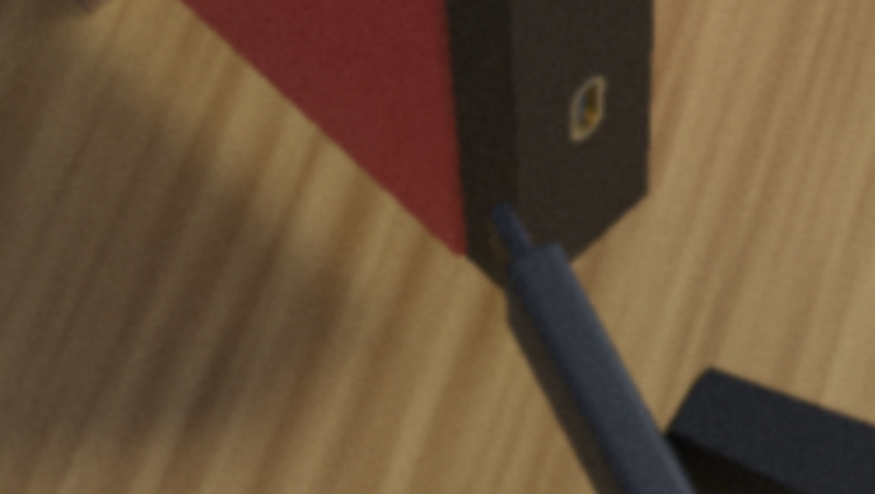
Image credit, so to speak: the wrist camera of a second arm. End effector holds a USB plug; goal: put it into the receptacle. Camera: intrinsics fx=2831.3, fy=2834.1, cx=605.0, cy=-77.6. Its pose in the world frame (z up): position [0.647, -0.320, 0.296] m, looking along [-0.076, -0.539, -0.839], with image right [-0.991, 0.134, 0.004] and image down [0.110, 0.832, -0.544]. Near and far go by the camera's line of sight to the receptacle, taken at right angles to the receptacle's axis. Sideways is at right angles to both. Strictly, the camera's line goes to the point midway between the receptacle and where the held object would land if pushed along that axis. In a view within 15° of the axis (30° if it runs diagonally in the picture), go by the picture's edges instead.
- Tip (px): (499, 222)
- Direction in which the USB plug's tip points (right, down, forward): [-0.44, -0.74, 0.50]
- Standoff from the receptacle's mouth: 2.6 mm
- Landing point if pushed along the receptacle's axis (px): (480, 205)
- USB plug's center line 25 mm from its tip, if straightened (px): (686, 393)
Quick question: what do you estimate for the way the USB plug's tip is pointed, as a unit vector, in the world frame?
[0.32, -0.95, -0.02]
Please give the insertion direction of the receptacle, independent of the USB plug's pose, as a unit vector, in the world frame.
[0.61, -0.79, 0.00]
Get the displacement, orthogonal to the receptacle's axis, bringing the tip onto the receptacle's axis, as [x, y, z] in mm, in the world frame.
[-11.5, -8.8, 0.7]
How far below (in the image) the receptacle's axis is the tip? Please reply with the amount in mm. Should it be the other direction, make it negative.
+13.9
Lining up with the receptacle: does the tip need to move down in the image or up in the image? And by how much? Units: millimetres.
Up, 13.9 mm
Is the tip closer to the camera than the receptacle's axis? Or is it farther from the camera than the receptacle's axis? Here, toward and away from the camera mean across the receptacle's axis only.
Closer
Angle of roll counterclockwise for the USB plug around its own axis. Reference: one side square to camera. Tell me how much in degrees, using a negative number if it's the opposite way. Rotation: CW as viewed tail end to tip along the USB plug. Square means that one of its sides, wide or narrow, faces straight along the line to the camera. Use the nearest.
-11
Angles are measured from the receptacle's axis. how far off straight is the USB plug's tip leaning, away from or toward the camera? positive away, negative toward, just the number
+7°
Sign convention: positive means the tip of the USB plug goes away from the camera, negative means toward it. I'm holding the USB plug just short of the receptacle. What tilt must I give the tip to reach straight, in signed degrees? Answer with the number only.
-7
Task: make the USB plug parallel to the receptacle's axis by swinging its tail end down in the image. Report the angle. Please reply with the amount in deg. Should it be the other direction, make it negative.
-17
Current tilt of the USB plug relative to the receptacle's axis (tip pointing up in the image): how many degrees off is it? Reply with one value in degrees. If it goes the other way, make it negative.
+17
